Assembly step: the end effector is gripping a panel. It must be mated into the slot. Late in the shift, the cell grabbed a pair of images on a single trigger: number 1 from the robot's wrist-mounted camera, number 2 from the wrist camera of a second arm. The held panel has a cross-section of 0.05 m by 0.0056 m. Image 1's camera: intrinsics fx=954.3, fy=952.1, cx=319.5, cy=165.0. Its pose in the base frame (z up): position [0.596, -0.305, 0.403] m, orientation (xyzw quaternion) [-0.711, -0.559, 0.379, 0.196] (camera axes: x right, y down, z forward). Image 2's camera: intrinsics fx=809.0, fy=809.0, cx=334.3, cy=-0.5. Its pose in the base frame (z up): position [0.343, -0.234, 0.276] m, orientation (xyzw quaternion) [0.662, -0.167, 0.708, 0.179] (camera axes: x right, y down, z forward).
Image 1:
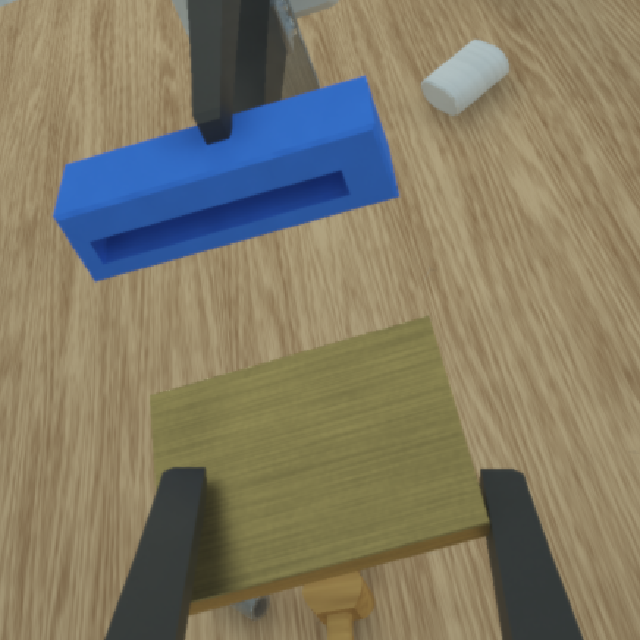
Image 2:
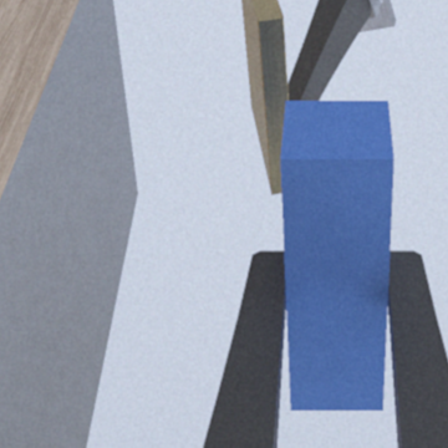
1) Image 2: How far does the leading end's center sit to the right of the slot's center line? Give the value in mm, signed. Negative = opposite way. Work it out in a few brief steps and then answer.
Leading end at x=277, y=112, slot at x=328, y=238
Gap along the axis ≈ 29.3 mm
Pushed straight in, it lands at x=267, y=202
Its miss has a component of 62.7 px to the left
Scale that way ≈ 5.08 px/mm
Offset = 62.7 / 5.08 = 12.3 mm
=> -12.3
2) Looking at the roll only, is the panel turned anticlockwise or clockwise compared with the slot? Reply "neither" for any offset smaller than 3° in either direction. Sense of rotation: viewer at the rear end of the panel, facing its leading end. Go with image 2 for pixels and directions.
neither
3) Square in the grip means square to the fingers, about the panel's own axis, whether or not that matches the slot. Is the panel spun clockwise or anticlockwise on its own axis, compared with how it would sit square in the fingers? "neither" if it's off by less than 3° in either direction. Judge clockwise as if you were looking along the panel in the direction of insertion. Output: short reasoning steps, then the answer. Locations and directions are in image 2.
Across its leading end, its midline runs from x=265, y=114 to x=289, y=110
Square in the fingers, that would run from x=265, y=116 to x=289, y=108
So it's rolled about 13° anticlockwise
=> Anticlockwise
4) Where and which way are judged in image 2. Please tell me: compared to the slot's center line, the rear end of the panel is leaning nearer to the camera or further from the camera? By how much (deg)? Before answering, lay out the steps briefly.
Leading end at x=277, y=112
30 mm back along its center line: x=257, y=40
If it were straight, that would be at x=284, y=43
The difference has a component of 2.8 px nearer to the camera
At about 3.31 px/mm, that's 2.8 / 3.31 = 0.8 mm
Its rear end leans asin(0.8 / 30) = 2° that way, so its leading end points further from the camera
=> 2° nearer
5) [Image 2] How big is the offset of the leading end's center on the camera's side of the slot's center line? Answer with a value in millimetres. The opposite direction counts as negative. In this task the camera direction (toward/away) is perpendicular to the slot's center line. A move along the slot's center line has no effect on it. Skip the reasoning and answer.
8.6
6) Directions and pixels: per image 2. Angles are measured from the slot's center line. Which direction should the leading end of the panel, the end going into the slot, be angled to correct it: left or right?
left
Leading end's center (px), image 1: x=291, y=362
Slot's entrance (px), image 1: x=219, y=218
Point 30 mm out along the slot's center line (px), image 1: x=216, y=335
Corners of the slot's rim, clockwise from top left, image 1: x=89, y=242, x=341, y=170, x=350, y=194, x=103, y=264
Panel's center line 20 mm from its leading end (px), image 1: x=311, y=472
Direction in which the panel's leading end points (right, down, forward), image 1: [-0.17, -0.75, 0.64]
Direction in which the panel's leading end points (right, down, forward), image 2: [0.23, 0.50, -0.84]
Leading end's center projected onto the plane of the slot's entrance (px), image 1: x=285, y=248
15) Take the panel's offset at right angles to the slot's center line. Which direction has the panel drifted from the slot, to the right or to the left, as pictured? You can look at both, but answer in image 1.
It has drifted to the right.
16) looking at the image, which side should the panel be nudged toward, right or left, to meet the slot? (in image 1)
left
